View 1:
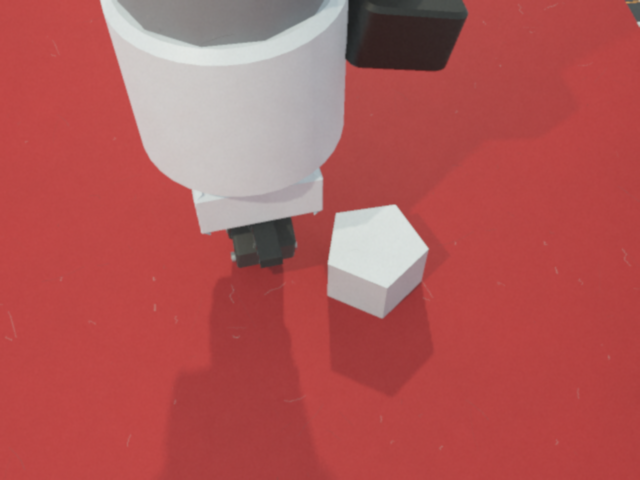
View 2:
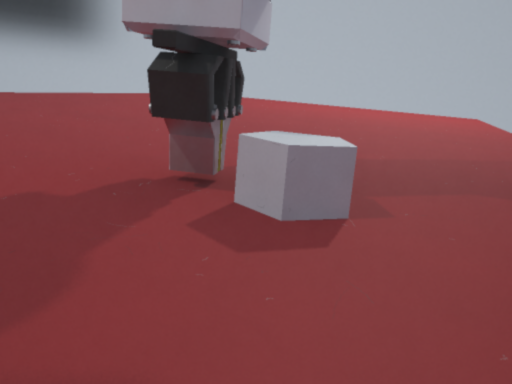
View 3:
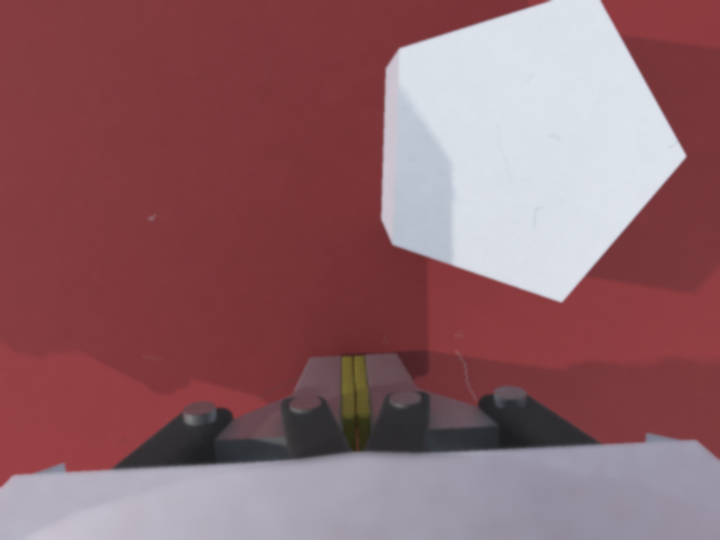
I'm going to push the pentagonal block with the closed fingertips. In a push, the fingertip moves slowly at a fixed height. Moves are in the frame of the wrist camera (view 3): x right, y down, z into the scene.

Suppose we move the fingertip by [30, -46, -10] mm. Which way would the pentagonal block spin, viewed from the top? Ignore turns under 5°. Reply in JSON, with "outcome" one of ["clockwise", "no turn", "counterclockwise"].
{"outcome": "counterclockwise"}

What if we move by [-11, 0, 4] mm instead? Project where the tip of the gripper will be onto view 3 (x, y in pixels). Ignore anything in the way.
[299, 400]

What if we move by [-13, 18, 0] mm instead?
[284, 501]

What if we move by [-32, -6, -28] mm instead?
[129, 405]
